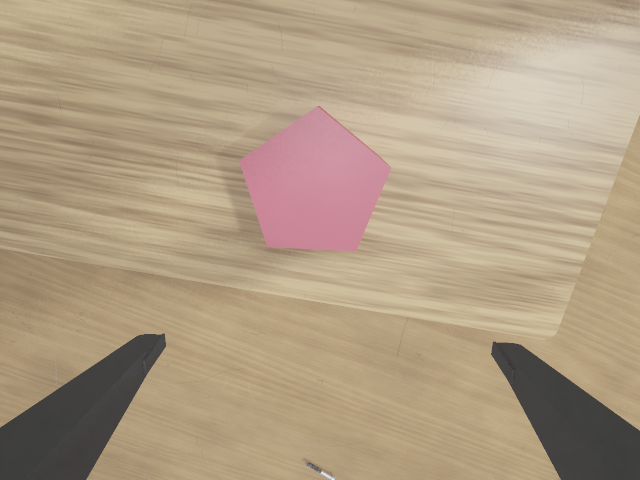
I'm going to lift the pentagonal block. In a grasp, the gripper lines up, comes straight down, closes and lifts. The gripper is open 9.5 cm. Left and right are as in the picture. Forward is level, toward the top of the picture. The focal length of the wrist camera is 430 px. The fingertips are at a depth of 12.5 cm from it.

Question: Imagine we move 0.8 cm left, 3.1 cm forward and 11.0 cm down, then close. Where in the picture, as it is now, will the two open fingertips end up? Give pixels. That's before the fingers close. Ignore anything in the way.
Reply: [221, 177] and [406, 179]

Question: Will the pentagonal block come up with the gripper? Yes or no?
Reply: Yes

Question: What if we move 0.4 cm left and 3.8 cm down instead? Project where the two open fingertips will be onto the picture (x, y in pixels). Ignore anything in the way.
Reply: [192, 288] and [445, 293]

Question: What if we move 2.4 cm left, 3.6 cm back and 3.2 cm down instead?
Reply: [145, 379] and [389, 385]

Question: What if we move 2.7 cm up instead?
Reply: [122, 399] and [533, 411]

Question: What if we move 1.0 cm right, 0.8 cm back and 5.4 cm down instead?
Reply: [238, 290] and [466, 295]
